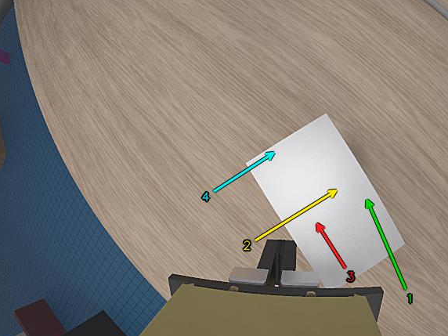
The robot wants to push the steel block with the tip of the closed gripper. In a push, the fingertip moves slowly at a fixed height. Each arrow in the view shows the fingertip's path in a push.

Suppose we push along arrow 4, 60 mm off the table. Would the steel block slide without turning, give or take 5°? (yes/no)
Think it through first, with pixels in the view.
The push goes from (214, 191) to (273, 153).
In the view, it goes mostly right.
The center of mass is at (322, 201).
The push's line passes above the center of mass.
Pushing right, above the center of mass, turns it clockwise.
Answer: no
